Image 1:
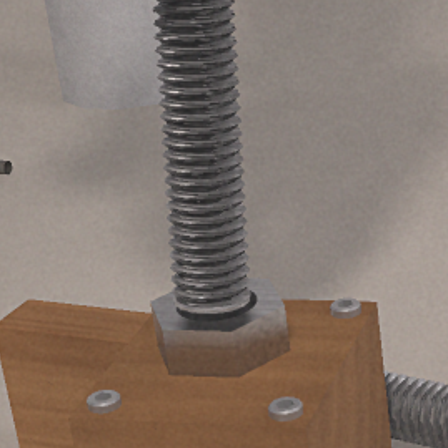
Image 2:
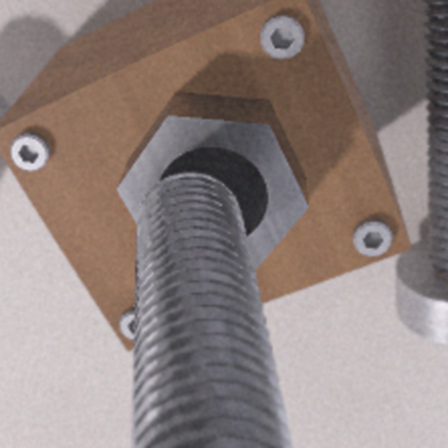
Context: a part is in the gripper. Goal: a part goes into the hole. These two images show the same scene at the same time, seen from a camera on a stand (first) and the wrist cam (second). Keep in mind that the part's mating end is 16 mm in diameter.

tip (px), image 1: (212,302)
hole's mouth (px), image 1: (216,303)
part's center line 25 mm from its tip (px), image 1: (204,182)
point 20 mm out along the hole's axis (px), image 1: (203,213)
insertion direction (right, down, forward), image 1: [0.07, 0.87, 0.49]
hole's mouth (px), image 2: (212,198)
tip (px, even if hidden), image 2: (189,218)
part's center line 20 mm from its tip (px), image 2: (195,289)
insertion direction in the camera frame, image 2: [0.09, -0.49, 0.87]
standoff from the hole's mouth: 2 mm
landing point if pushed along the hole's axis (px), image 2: (190,211)
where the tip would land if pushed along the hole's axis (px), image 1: (213,312)

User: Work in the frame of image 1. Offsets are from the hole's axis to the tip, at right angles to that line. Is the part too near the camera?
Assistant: Yes

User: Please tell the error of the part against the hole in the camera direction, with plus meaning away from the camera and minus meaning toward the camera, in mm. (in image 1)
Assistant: -4 mm

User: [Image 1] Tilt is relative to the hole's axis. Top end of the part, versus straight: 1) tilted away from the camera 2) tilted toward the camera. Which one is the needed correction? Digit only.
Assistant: 2

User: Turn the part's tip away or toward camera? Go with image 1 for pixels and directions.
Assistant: away

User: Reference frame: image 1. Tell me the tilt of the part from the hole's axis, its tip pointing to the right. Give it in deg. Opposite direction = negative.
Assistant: -5

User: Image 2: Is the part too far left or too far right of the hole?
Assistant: left

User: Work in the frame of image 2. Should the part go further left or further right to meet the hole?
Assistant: right

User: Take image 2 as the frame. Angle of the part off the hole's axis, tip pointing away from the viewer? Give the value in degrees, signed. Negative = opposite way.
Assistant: 3
